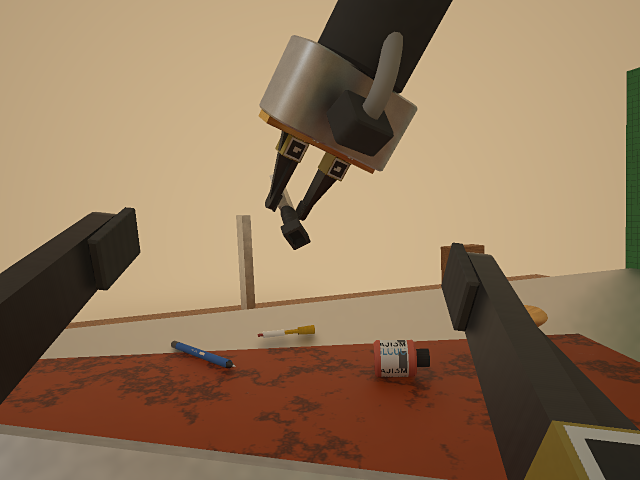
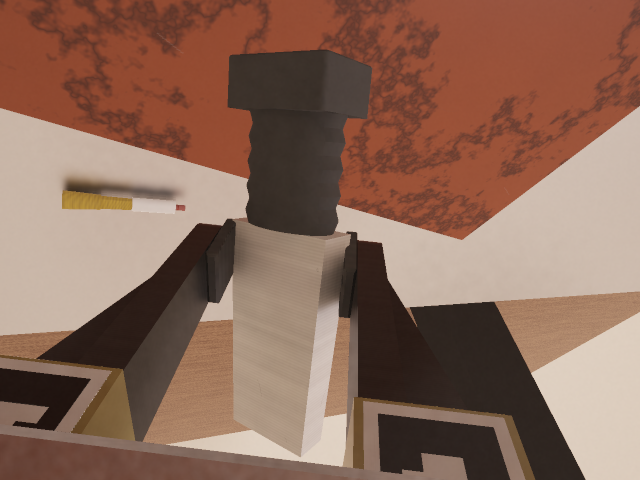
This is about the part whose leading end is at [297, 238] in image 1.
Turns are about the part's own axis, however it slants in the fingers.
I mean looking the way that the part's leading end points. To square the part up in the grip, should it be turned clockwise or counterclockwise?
clockwise
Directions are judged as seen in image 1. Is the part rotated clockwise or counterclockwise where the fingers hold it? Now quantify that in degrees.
clockwise, 32°
